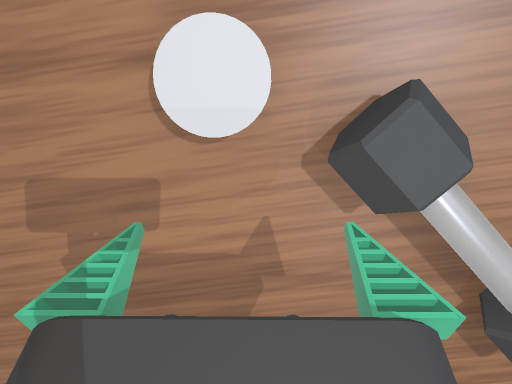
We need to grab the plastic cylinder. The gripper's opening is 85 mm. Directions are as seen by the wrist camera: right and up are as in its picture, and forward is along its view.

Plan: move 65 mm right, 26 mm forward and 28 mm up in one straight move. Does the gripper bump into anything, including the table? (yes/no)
yes
